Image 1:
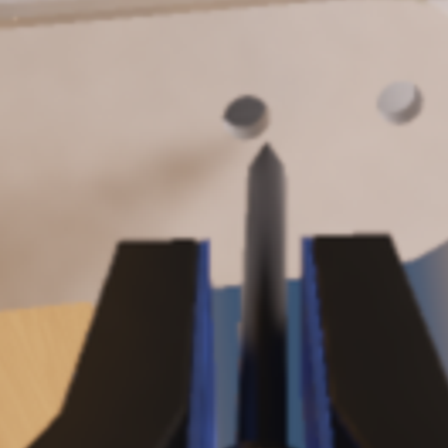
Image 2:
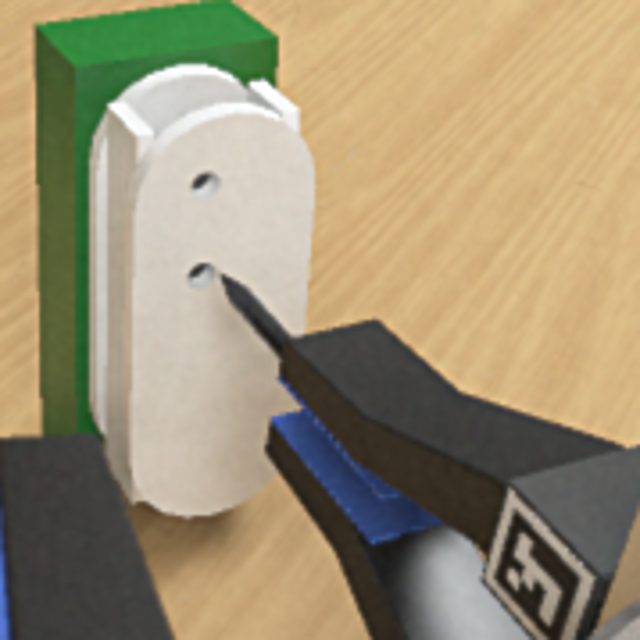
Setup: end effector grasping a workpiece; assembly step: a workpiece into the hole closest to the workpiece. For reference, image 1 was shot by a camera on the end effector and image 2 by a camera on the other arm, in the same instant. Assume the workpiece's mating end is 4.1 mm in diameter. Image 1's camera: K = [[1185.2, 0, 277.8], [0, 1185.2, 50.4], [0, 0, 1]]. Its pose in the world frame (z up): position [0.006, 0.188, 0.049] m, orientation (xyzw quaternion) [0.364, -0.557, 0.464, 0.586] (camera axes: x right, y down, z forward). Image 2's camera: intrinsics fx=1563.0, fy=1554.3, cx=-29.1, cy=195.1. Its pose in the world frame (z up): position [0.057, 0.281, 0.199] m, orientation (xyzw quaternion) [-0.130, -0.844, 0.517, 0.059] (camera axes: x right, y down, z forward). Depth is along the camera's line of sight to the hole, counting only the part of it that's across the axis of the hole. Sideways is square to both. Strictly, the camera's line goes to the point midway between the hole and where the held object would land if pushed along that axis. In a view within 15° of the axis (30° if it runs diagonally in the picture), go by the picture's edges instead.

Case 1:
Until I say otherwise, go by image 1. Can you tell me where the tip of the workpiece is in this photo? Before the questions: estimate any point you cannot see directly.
(267, 143)
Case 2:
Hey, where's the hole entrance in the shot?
(246, 118)
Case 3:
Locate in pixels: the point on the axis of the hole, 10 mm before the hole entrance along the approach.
(257, 152)
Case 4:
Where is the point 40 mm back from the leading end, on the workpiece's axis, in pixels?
(262, 386)
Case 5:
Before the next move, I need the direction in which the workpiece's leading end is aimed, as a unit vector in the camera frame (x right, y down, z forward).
[0.00, -0.41, 0.91]
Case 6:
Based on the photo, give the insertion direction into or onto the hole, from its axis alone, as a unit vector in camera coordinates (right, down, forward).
[-0.14, -0.31, 0.94]
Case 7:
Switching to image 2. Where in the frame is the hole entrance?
(201, 275)
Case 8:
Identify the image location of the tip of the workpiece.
(220, 274)
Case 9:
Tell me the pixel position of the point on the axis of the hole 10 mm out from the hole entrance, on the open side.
(225, 303)
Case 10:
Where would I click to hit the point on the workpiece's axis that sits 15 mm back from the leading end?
(266, 325)
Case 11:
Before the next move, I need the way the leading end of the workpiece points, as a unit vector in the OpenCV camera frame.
[-0.38, -0.53, 0.75]
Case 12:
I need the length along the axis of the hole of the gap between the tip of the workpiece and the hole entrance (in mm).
3.3 mm
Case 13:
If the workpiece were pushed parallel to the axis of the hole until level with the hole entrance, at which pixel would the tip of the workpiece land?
(212, 265)
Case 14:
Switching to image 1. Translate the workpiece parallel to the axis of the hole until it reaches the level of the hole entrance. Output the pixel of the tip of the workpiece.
(263, 132)
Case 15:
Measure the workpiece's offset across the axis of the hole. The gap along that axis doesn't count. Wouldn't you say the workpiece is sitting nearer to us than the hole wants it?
No
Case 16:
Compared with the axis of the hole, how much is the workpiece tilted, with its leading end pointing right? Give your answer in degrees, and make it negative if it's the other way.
9
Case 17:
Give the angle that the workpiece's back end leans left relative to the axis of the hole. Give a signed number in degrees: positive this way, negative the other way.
9
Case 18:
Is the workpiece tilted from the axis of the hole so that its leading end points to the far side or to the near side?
near side
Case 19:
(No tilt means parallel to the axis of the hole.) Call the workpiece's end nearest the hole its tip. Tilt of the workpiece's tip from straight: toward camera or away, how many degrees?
Toward, 4°
